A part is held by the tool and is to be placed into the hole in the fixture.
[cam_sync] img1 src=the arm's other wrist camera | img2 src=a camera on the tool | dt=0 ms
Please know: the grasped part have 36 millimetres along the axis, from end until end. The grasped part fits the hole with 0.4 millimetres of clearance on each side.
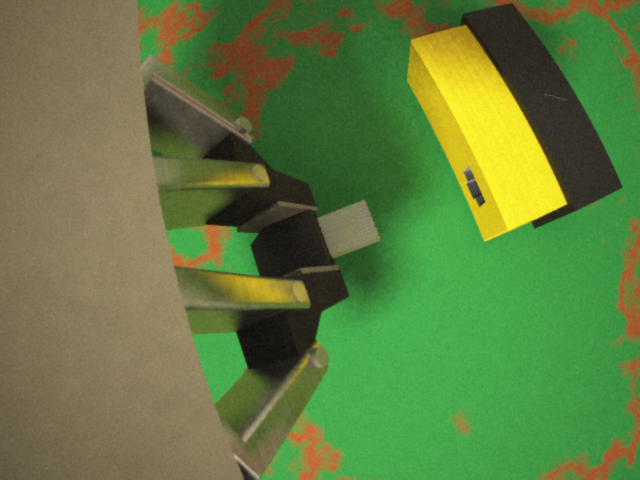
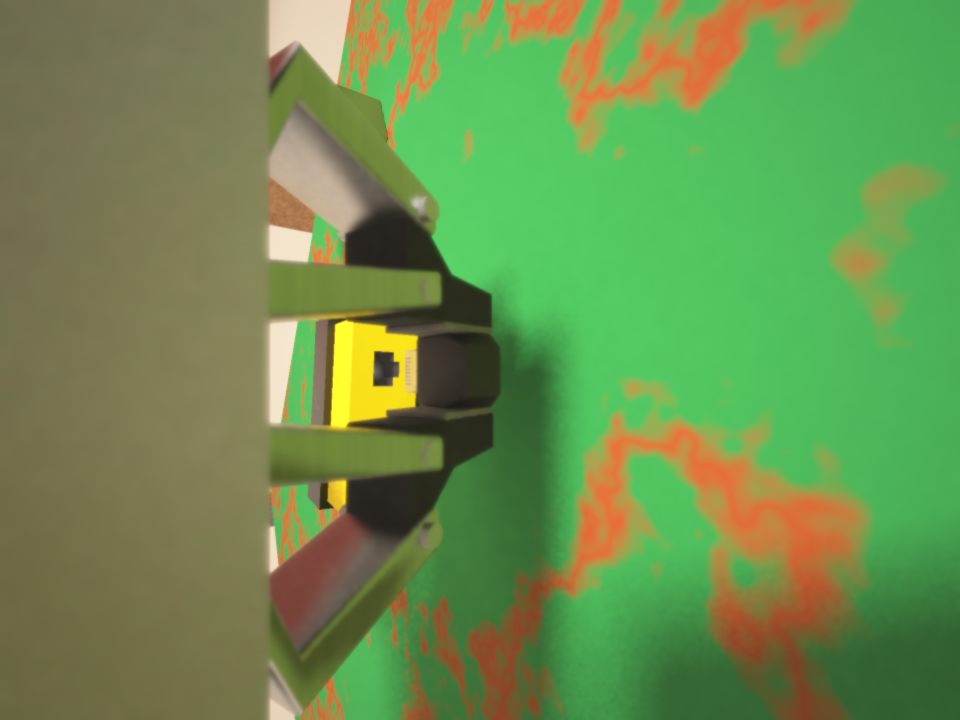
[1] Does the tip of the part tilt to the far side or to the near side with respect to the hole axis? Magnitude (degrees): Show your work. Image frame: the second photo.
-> If it were straight, the part would be seen about 24° from end-on
It's seen about 24° from end-on
Its back end leans 24 - 24 = 0°
Answer: 0°

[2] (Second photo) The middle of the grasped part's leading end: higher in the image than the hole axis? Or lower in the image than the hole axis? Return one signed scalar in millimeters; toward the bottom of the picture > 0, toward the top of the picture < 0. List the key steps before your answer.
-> Tip at (415, 371), hole at (383, 368)
Gap along the axis ≈ 33.7 mm
Pushed straight in, it lands at (375, 371)
Its miss has a component of 2.7 px toward the bottom of the picture
Scale that way ≈ 2.85 px/mm
Offset = 2.7 / 2.85 = 0.9 mm
Answer: 0.9

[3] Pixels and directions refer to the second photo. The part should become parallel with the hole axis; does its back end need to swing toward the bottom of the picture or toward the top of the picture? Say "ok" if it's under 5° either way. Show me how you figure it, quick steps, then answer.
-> Tip at (415, 371)
30 mm back along its center line: (469, 370)
If it were straight, that would be at (469, 370)
The difference has a component of 0.3 px toward the bottom of the picture
At about 4.39 px/mm, that's 0.3 / 4.39 = 0.1 mm
Its back end leans asin(0.1 / 30) = 0° that way
Answer: ok

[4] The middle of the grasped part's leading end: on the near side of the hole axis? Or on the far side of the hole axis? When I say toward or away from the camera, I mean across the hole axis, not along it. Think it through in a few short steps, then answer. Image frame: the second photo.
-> The second photo: tip at (415, 371), hole at (383, 368)
The first photo: tip at (372, 220), hole at (474, 186)
Let g be the gap along the axis, d the offset away from the second photo's camera, and s the offset downward in the second photo
s ≈ 0.9 mm
In the second photo it looks 8.8 mm out along the axis: 0.34 g + 0.94 d - 0.01 s = 8.8
In the first photo it looks 30.8 mm out along the axis: 0.94 g + 0.33 d + 0.08 s = 30.8
Solving: g = 33.7 mm, d = -2.8 mm
Answer: near side
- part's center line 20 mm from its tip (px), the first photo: (309, 245)
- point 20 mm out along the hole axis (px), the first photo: (416, 209)
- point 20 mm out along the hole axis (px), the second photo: (405, 368)
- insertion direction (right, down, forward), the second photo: [-0.53, 0.03, 0.85]
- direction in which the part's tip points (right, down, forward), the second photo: [-0.54, 0.03, 0.84]
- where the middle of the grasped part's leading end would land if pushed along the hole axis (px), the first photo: (474, 180)

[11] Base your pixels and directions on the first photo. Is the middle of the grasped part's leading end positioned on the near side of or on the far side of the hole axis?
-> near side

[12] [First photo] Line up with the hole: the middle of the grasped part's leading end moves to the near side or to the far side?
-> far side
